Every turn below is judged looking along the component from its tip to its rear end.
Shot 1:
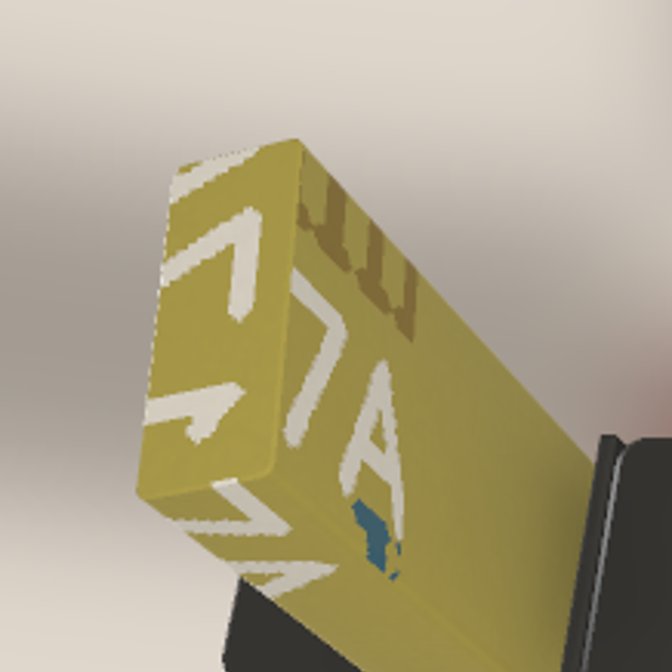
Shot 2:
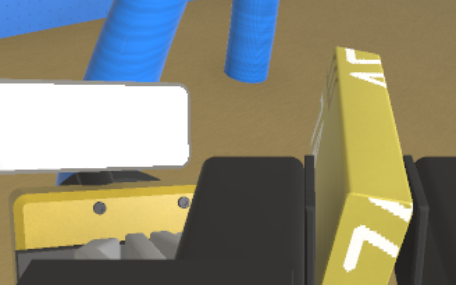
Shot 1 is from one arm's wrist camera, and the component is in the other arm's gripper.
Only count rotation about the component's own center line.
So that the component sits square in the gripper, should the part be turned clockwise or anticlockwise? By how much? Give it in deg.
Clockwise, 11°
